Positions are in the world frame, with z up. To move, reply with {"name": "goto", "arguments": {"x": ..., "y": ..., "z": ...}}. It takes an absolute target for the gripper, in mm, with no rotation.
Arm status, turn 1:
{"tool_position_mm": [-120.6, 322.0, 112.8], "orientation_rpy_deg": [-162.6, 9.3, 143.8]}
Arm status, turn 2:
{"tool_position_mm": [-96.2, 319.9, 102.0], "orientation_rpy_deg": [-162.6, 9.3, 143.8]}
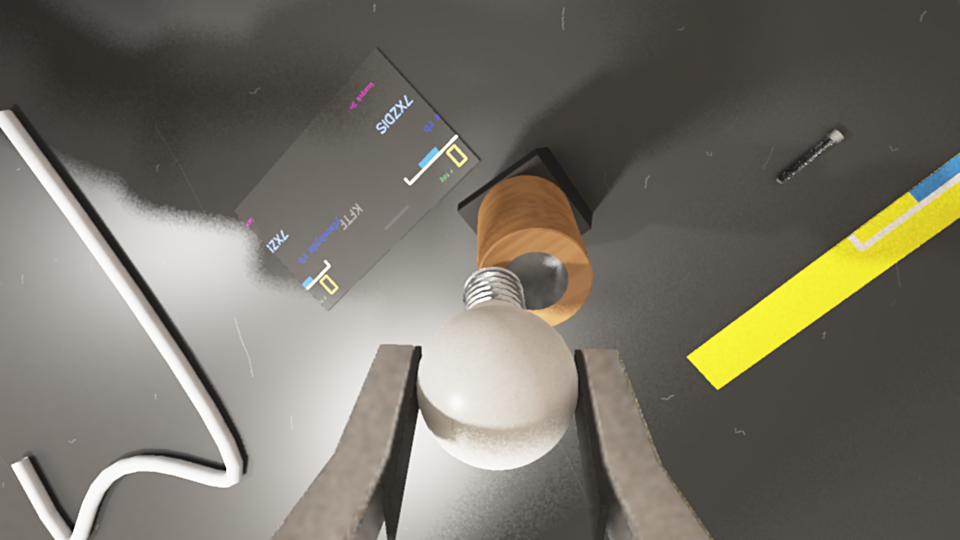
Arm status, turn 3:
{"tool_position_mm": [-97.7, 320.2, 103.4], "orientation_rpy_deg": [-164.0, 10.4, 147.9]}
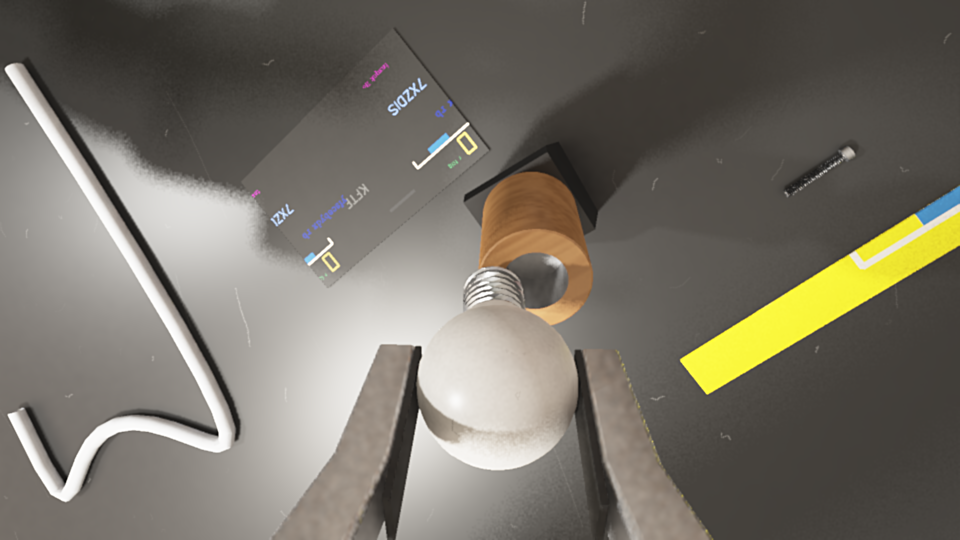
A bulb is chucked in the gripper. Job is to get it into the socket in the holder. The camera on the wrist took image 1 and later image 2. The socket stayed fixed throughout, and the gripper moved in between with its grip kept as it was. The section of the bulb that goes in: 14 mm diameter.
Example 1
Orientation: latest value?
[-164.0, 10.4, 147.9]
